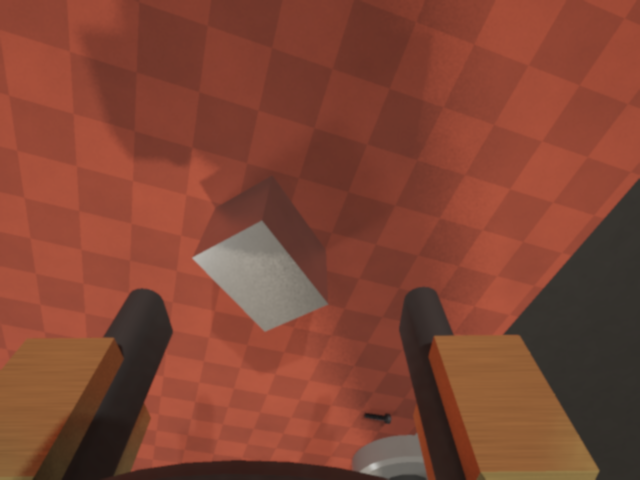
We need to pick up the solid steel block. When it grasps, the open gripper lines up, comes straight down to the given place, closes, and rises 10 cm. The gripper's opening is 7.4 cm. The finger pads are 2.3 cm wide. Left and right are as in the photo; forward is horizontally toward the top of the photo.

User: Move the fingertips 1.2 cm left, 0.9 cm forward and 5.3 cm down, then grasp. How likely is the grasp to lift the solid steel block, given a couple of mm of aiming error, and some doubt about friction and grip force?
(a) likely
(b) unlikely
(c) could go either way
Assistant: b
